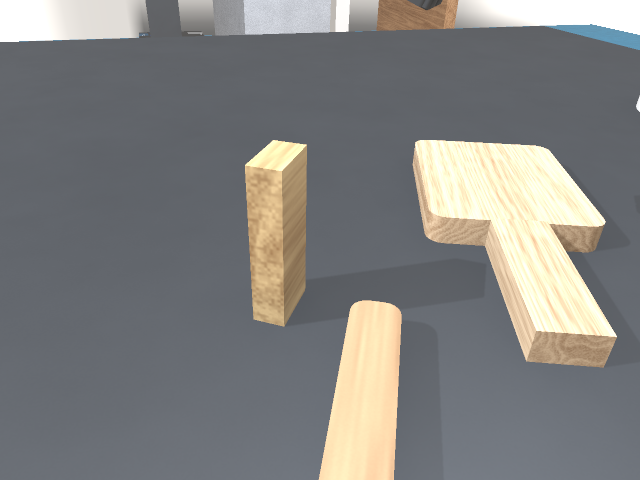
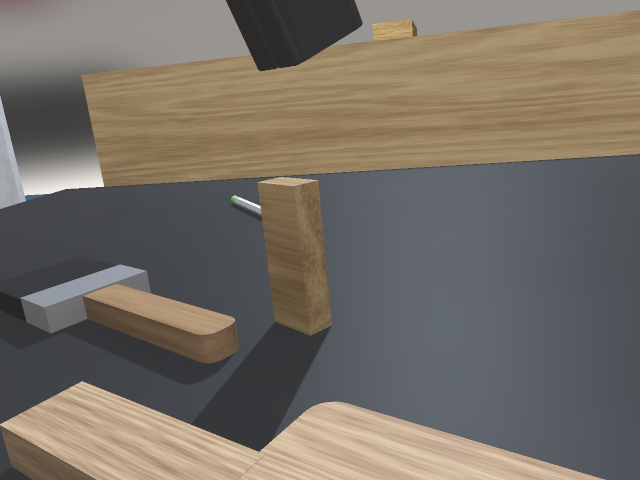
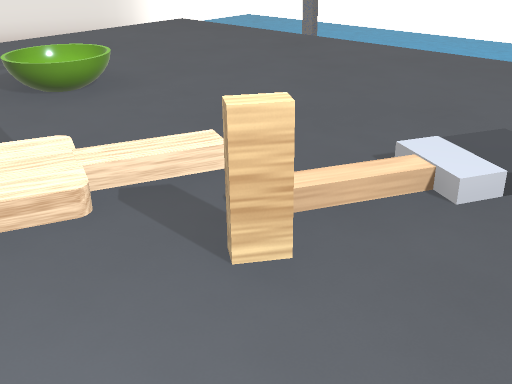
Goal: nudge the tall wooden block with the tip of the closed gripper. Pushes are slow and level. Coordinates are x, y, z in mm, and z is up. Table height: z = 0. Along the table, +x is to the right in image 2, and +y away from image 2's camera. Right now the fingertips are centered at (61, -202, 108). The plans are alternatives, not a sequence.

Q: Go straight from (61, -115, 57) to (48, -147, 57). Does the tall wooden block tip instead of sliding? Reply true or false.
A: true

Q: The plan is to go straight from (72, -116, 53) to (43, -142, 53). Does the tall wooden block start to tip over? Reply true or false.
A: true

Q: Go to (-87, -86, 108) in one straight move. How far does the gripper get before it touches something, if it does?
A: All the way
